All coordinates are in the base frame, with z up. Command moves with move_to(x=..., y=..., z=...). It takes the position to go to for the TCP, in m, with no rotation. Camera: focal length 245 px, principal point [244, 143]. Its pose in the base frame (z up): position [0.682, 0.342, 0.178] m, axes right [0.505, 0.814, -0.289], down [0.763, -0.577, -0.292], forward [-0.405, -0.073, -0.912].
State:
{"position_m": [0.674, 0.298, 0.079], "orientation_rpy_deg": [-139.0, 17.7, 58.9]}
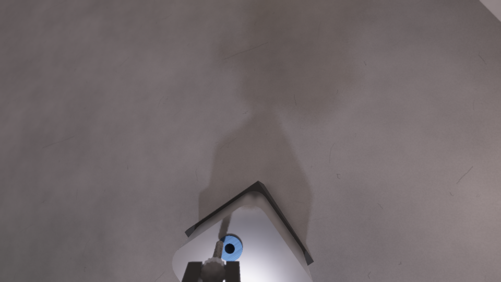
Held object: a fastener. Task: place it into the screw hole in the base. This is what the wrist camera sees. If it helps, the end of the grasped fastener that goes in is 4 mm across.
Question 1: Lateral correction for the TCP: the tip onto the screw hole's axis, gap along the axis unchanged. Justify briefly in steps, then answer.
Now at [0.674, 0.298, 0.079]
Move by [0.005, 0.002, -0.002]
x: 0.674 + 0.005 = 0.679
y: 0.298 + 0.002 = 0.300
z: 0.079 - 0.002 = 0.077
Answer: move_to(x=0.679, y=0.300, z=0.077)
